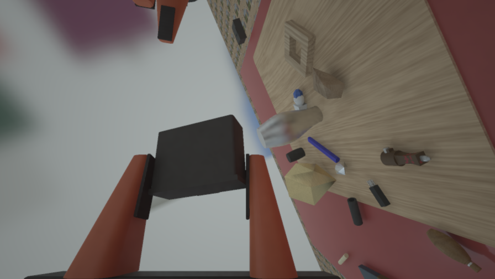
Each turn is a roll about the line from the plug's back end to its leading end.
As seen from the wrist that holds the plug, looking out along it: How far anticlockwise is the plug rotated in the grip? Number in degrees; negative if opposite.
18
